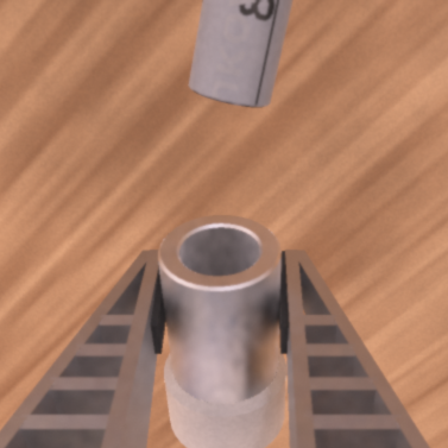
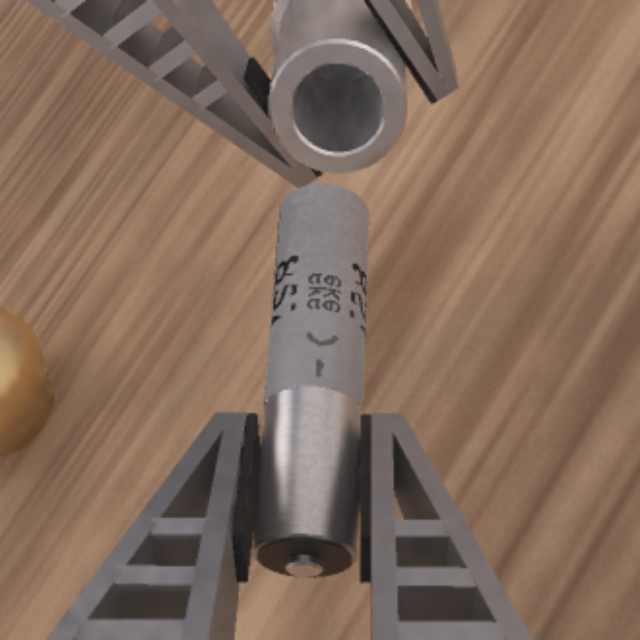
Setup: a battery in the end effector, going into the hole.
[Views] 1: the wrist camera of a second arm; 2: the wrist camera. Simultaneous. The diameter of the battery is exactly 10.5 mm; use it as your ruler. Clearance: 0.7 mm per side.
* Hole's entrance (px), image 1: [219, 248]
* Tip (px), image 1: [229, 97]
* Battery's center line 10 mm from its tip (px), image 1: [245, 13]
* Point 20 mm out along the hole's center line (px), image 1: [213, 124]
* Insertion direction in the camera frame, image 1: [0.00, 0.75, 0.67]
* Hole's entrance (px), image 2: [337, 110]
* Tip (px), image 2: [324, 212]
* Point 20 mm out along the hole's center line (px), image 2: [334, 183]
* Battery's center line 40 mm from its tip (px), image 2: [306, 522]
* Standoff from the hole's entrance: 23.2 mm
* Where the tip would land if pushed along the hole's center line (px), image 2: [329, 125]
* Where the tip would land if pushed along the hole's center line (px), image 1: [233, 244]

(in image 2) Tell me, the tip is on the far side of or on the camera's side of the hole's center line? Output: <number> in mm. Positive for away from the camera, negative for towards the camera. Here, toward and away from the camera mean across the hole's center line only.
2.1

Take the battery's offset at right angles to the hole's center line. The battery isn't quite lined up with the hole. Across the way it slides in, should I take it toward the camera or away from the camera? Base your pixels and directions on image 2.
toward

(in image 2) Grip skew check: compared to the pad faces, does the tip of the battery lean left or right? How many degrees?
Right, 1 deg

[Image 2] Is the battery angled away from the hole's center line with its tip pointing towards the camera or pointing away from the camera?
Towards

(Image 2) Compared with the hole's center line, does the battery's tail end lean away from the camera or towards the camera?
Away

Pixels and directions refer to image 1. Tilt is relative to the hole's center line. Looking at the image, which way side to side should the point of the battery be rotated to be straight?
Right

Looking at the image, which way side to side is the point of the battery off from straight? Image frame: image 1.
Left
